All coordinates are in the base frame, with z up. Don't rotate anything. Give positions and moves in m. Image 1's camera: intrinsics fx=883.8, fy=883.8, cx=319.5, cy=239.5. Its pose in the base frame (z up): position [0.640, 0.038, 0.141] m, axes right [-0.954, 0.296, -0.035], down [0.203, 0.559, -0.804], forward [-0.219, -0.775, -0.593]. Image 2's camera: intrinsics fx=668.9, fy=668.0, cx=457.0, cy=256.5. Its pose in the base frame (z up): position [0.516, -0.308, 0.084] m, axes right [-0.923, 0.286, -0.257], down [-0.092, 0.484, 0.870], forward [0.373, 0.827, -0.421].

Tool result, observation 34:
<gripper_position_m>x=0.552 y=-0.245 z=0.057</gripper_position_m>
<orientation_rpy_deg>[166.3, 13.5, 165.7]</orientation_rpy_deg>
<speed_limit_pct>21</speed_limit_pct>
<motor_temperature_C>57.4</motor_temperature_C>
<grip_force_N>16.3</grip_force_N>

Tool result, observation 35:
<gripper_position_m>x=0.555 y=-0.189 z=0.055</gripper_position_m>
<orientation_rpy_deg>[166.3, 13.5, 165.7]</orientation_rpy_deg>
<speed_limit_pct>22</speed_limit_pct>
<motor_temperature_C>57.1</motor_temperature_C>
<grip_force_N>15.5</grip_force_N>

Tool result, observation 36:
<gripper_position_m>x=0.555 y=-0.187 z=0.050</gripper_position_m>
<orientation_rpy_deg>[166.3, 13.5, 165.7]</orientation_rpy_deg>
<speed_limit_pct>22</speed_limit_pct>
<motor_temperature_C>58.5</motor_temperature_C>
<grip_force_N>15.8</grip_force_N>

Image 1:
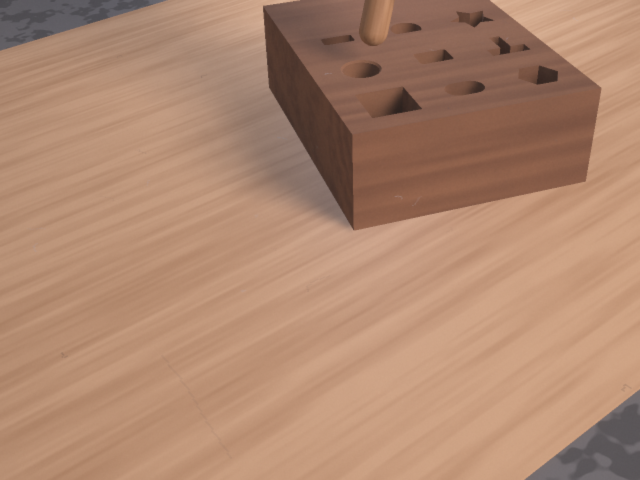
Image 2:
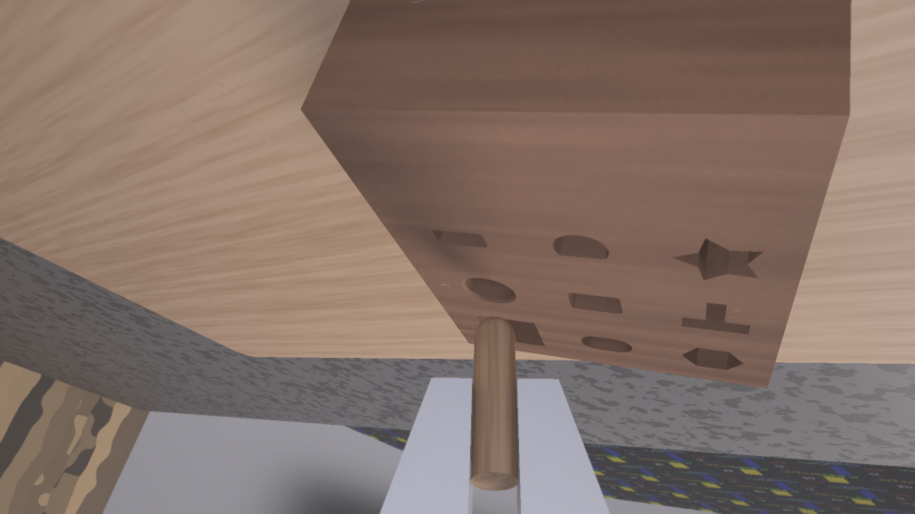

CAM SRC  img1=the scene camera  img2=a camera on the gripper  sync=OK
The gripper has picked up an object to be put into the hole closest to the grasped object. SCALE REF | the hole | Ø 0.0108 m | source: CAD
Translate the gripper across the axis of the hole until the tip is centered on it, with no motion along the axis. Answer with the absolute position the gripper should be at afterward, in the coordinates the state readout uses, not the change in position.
x=0.558 y=-0.187 z=0.050

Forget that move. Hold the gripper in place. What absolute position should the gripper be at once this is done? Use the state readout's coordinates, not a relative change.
x=0.555 y=-0.187 z=0.050
